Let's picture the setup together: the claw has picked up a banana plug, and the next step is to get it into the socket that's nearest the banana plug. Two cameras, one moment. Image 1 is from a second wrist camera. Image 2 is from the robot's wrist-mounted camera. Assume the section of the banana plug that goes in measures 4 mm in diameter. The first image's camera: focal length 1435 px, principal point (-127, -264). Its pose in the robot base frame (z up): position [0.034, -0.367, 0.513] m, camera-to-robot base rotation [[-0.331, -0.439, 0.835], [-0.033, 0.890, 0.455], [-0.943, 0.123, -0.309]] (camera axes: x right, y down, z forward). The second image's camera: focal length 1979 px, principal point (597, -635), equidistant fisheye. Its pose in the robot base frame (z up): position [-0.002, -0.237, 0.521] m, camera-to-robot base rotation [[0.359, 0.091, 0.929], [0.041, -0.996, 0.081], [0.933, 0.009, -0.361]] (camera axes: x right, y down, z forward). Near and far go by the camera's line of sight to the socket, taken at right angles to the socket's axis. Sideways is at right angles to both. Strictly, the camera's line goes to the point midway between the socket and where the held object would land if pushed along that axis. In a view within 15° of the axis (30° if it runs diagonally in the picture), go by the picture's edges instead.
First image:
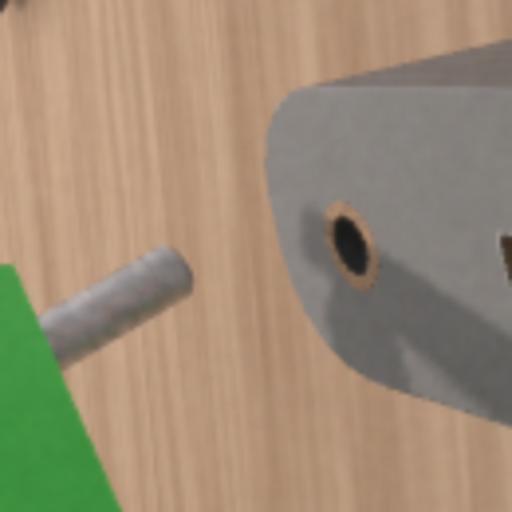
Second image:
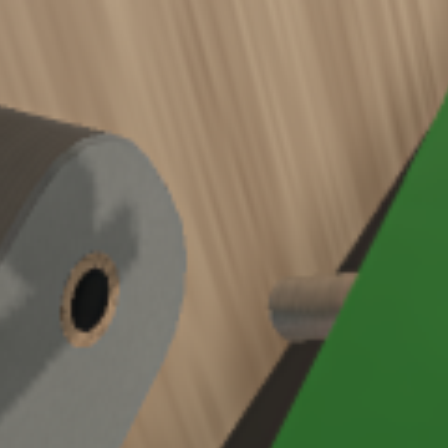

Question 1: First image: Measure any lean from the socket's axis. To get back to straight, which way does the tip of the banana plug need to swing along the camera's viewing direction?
Away from the camera
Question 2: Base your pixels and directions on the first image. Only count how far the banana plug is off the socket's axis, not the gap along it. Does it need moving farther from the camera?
No.
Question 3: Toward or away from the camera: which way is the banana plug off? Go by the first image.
Away from the camera
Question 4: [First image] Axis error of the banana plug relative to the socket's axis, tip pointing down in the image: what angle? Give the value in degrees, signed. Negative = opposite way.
-13.6
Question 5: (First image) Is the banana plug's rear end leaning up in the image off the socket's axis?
No
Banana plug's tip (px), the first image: (183, 265)
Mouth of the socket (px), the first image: (350, 245)
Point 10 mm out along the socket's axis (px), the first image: (232, 278)
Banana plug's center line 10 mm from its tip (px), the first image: (65, 334)
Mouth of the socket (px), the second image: (89, 300)
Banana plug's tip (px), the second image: (281, 309)
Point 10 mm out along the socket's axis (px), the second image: (227, 337)
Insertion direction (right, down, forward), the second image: [-0.93, -0.01, 0.36]
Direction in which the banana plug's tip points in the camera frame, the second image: [-0.88, 0.29, 0.38]
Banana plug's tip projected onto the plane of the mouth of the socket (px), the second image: (117, 267)
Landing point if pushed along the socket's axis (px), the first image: (322, 227)
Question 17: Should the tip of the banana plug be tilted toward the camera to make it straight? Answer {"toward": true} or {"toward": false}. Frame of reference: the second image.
{"toward": true}
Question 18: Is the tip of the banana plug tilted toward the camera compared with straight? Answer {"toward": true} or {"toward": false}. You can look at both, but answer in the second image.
{"toward": false}
